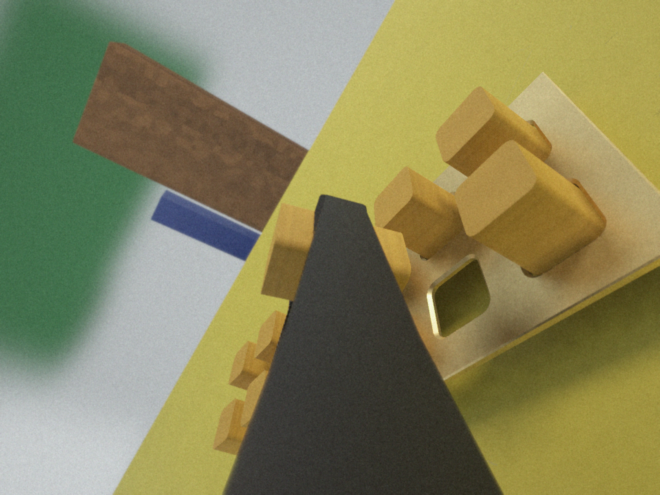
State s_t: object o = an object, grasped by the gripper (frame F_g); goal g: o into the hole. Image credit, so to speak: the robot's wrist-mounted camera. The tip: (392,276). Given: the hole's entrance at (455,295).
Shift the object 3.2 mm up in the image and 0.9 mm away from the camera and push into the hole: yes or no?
No. Swing the object's tail end 13° up in the image and 9° toward the camera, pivoting on its tip. Turn it 7° clockwise, as seen from its tail end. Then make that move, and guide it straight in.
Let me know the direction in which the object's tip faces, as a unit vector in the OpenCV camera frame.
[0.96, 0.23, 0.17]
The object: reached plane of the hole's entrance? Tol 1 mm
no
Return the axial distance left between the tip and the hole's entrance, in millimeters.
23.4 mm
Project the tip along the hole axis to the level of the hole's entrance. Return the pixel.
(452,305)
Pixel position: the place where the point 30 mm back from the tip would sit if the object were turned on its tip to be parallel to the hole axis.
(302,231)
